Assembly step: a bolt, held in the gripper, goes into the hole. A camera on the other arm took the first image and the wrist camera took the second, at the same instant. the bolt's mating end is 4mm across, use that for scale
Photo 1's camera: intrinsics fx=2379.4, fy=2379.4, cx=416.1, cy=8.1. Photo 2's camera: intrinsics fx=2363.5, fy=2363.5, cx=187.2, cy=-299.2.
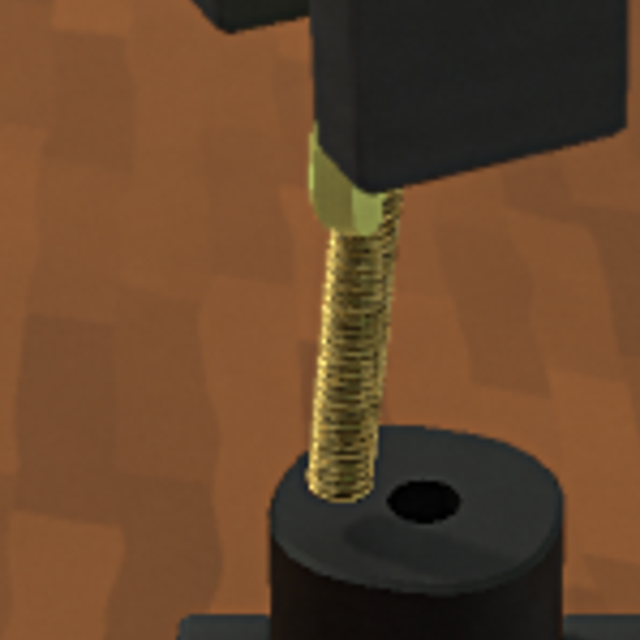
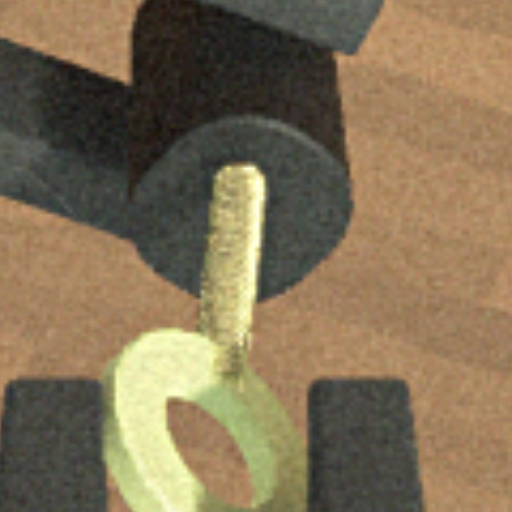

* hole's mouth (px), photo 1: [424, 501]
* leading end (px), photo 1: [339, 483]
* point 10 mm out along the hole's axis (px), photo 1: [424, 362]
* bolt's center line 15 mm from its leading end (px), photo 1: [360, 277]
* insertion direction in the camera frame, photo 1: [0.00, 0.91, 0.40]
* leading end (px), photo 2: [239, 183]
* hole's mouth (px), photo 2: [236, 219]
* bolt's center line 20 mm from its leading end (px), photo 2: [219, 362]
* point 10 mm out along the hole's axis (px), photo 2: [240, 298]
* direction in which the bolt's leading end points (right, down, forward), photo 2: [0.09, -0.46, 0.89]
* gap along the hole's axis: 3 mm
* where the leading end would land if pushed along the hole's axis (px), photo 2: [238, 162]
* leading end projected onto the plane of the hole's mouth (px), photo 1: [340, 522]
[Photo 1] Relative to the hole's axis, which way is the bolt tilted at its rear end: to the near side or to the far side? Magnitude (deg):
4.2° to the near side
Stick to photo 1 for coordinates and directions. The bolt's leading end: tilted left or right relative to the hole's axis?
left
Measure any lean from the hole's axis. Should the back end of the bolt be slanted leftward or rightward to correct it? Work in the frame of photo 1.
It should be slanted leftward.
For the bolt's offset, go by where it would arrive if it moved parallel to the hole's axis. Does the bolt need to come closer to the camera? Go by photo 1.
No.
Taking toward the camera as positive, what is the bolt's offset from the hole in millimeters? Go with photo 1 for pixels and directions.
2 mm
